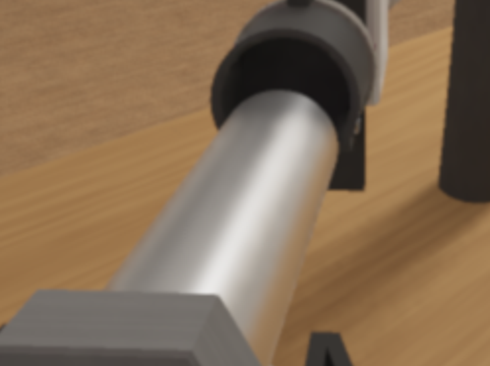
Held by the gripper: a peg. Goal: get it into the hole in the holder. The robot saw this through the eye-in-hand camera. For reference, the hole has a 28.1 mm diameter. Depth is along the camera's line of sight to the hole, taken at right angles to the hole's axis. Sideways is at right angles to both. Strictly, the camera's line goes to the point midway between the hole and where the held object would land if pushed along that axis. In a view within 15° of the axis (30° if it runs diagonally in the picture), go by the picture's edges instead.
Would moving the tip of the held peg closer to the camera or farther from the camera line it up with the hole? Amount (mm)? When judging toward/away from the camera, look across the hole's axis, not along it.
5.7 mm closer
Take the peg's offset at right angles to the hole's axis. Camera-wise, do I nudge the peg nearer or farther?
nearer
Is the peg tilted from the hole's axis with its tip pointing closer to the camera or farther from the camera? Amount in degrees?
1° farther
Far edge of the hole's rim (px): (256, 157)
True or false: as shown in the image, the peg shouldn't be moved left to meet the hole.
False
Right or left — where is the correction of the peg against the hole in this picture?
Left
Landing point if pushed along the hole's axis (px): (287, 131)
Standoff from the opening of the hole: 9.2 mm
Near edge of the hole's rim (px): (314, 46)
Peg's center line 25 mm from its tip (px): (254, 194)
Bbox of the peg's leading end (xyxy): [221, 90, 336, 202]
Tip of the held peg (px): (279, 147)
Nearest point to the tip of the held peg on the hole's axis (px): (277, 116)
